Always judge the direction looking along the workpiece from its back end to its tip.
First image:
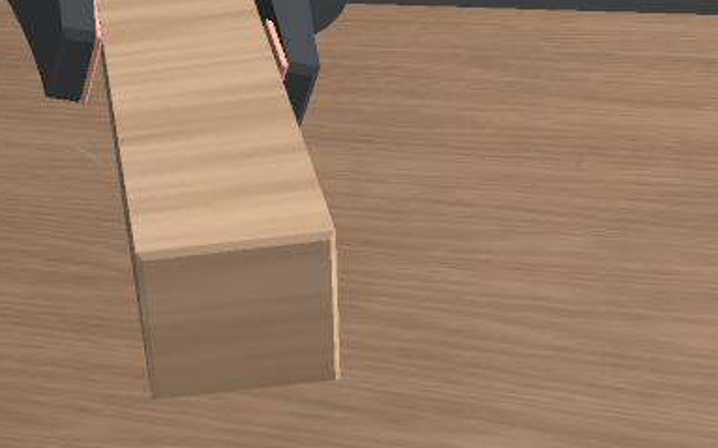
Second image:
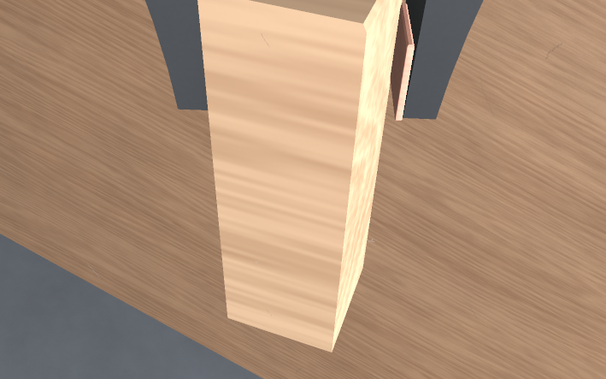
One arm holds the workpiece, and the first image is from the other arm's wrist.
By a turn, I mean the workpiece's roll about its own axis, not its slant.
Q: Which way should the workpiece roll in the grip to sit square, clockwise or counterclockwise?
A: counterclockwise

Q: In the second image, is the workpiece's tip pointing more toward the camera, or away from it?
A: away

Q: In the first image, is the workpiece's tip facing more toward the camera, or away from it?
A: toward
